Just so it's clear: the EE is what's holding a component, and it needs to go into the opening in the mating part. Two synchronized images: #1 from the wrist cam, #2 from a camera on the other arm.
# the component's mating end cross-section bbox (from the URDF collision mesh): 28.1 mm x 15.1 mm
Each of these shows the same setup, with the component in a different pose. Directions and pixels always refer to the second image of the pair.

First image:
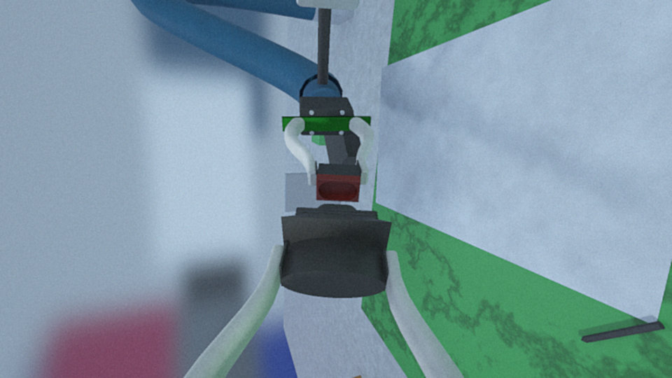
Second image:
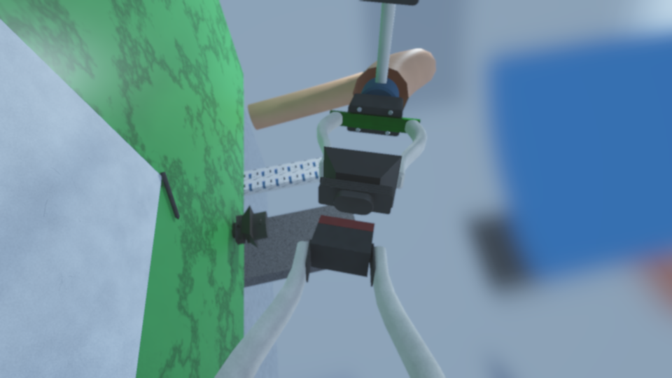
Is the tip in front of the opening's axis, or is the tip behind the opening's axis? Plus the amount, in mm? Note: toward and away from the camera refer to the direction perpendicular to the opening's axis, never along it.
0.0 mm

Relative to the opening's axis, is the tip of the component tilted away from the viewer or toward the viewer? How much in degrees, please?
0°

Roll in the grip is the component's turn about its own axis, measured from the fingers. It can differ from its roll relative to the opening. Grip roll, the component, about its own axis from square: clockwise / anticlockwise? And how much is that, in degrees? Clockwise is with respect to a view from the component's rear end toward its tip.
0°

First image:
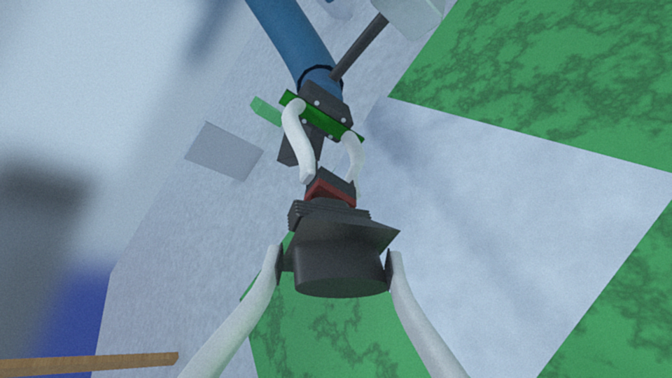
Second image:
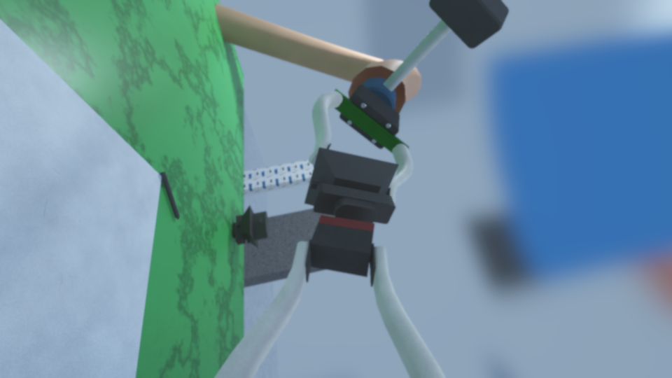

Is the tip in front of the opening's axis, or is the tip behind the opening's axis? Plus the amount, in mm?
5.1 mm in front

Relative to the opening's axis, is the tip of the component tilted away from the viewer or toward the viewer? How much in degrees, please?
3° toward

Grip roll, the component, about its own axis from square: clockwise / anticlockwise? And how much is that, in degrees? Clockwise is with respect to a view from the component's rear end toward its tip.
21° clockwise
